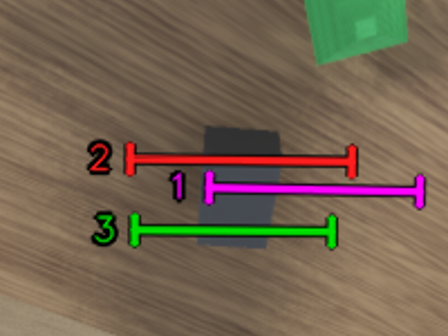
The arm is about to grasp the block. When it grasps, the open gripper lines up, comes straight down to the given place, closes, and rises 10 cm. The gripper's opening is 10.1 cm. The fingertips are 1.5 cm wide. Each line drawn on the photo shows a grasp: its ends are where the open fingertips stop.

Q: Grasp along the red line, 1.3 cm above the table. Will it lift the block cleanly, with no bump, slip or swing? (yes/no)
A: yes
